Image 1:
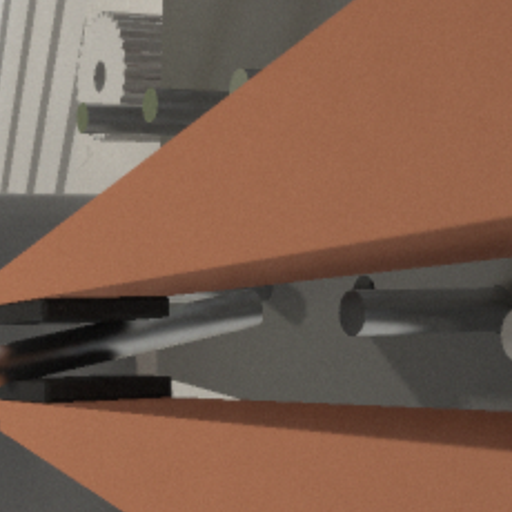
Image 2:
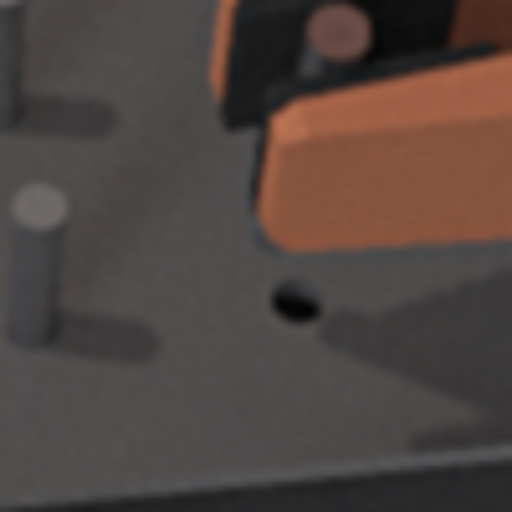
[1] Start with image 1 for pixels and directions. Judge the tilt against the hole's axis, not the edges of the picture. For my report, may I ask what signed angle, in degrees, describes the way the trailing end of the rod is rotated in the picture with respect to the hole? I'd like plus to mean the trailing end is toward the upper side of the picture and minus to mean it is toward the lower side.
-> -10°
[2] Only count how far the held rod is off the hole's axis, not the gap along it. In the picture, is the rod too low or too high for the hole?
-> It's too low in the picture.
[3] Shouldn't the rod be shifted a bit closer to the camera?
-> Yes
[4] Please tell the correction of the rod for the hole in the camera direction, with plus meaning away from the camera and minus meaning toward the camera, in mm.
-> -4 mm
